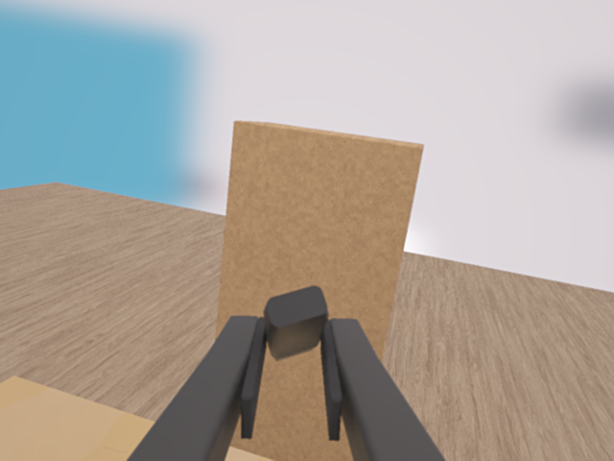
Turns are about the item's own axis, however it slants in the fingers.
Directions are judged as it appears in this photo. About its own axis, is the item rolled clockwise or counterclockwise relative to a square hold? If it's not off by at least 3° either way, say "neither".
Counterclockwise

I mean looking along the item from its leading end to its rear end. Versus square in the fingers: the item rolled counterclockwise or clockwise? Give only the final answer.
Clockwise

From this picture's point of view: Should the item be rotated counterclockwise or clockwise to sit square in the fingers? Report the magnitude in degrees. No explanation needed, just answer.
18.6° clockwise
